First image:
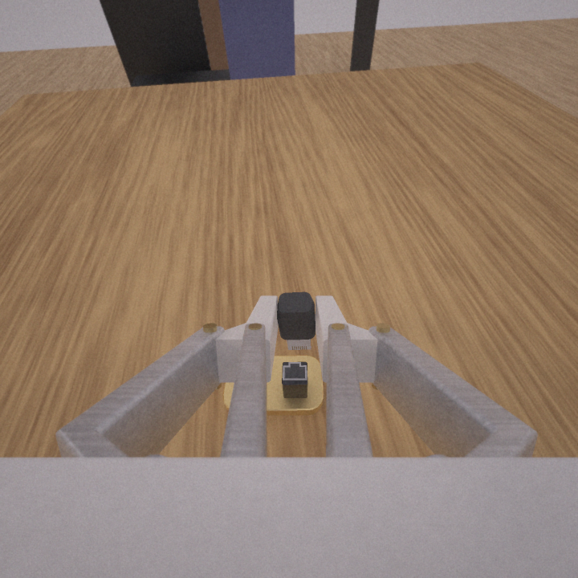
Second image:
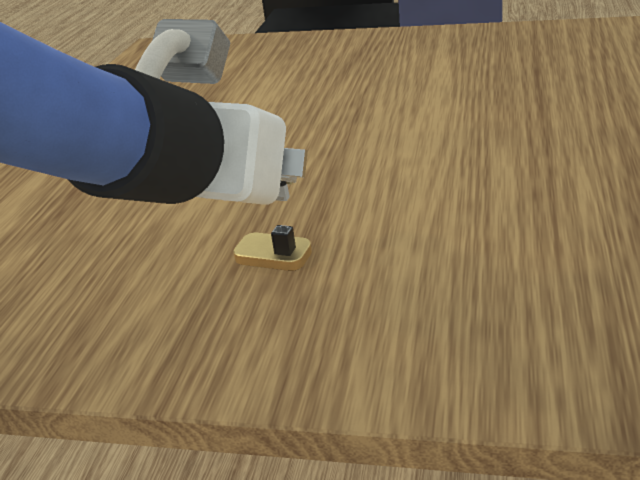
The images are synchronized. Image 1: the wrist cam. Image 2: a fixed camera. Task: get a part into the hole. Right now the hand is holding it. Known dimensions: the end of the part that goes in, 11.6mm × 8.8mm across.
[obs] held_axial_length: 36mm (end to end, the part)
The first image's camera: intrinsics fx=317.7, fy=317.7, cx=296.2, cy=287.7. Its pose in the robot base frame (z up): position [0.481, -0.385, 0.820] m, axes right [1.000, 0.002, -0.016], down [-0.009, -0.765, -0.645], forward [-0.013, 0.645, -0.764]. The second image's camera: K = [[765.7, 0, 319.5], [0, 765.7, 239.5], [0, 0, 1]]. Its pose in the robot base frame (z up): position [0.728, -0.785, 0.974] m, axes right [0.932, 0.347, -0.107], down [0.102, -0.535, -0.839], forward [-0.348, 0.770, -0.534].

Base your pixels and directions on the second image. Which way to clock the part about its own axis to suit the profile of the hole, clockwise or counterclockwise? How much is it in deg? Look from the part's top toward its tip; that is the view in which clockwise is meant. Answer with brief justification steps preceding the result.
Across its tip, its midline runs from [275, 198] to [288, 199]
Matched to the hole, that would run from [275, 198] to [288, 199]
So it's rolled about 0°
=> 0°
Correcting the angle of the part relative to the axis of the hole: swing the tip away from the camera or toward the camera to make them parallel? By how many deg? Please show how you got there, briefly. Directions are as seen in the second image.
Tip at [281, 199]
10 mm back along its center line: [279, 188]
If it were straight, that would be at [280, 188]
The difference has a component of 0.2 px away from the camera
At about 0.59 px/mm, that's 0.2 / 0.59 = 0.3 mm
Its top leans asin(0.3 / 10) = 2° that way, so its tip points toward the camera
=> 2° away
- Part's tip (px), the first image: [299, 344]
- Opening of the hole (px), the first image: [294, 372]
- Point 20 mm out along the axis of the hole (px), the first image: [294, 356]
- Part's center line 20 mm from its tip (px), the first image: [297, 322]
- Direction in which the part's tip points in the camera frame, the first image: [0.06, 0.65, 0.76]
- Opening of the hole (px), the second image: [281, 229]
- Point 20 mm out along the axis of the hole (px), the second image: [278, 209]
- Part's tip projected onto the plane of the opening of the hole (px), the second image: [286, 228]
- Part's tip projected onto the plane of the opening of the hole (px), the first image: [300, 369]
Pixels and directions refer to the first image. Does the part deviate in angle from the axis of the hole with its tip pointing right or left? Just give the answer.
Right
